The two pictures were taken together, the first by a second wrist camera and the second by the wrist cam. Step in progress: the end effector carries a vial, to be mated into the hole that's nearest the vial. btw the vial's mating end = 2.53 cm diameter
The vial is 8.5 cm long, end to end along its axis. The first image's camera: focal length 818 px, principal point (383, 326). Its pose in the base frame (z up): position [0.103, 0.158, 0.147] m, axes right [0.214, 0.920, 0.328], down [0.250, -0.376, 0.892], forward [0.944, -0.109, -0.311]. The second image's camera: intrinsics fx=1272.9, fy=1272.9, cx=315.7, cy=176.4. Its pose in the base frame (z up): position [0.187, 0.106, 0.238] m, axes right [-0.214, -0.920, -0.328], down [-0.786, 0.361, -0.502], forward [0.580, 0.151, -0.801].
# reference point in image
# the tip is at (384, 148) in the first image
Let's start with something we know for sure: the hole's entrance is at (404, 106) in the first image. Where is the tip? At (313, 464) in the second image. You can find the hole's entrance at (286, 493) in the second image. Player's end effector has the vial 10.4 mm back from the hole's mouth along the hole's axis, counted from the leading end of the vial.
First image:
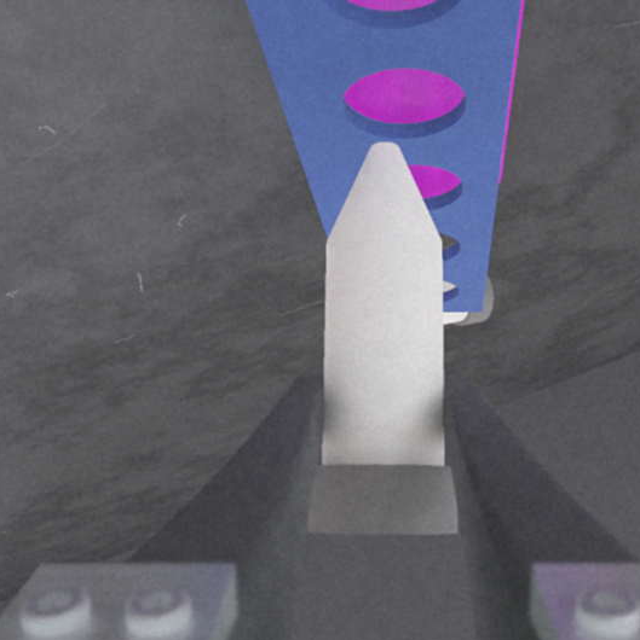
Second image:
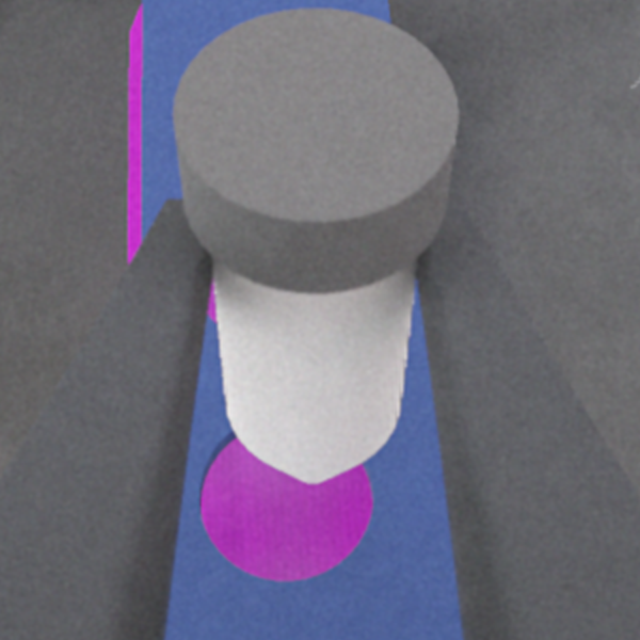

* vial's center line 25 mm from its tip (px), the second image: (313, 386)
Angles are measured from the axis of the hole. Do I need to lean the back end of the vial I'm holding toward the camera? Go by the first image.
Yes.
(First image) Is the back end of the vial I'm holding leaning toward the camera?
No.
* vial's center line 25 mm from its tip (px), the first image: (384, 253)
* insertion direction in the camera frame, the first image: [0.00, -0.95, 0.30]
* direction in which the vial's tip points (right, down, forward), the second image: [-0.01, 0.63, 0.78]
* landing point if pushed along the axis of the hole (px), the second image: (313, 487)
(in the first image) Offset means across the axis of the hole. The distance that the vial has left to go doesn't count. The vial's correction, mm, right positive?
4.4 mm
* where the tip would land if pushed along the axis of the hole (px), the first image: (384, 108)
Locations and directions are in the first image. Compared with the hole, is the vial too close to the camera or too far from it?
Too far
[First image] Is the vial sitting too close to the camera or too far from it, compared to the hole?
Too far
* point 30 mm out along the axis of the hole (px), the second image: (282, 421)
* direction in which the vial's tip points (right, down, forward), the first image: [0.01, -0.98, 0.22]
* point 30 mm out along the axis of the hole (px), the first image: (405, 225)
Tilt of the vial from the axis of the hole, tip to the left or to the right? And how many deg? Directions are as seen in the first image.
0°
